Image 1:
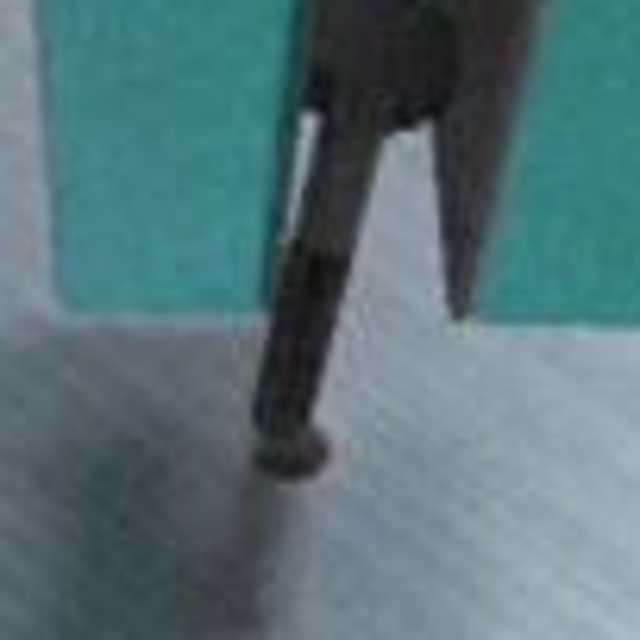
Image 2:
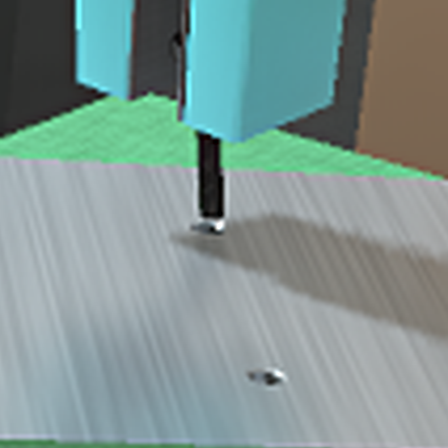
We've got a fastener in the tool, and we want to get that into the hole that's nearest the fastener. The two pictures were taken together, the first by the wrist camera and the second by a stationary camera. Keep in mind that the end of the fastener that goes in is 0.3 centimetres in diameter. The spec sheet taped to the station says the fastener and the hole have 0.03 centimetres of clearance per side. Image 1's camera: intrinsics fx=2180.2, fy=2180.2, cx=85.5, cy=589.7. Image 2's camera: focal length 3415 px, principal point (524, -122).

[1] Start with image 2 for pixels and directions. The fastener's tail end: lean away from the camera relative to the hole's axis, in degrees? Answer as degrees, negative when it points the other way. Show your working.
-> If it were straight, the fastener would be seen about 70° from end-on
It's seen about 65° from end-on
Its tail end leans 70 - 65 = 5° closer to the camera, so its tip points farther from the camera
Final answer: -5
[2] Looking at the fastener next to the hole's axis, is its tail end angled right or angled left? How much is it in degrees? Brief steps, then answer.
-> Tip at (212, 215)
10 mm back along its center line: (208, 135)
If it were straight, that would be at (222, 132)
The difference has a component of 13.6 px left
At about 8.88 px/mm, that's 13.6 / 8.88 = 1.5 mm
Its tail end leans asin(1.5 / 10) = 9° that way, so its tip points right
Final answer: 9° left
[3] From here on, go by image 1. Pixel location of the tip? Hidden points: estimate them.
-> (279, 419)
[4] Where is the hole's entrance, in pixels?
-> (289, 446)
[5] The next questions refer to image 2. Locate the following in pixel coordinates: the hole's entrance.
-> (207, 227)
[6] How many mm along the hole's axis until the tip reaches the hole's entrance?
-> 1.8 mm
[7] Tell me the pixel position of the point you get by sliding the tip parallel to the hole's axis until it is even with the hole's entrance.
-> (210, 230)
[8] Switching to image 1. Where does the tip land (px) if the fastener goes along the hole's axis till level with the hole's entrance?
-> (275, 440)
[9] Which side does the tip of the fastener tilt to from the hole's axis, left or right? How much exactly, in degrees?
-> 2° left
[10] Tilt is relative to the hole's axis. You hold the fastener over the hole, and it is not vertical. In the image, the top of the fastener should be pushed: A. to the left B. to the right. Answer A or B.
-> A
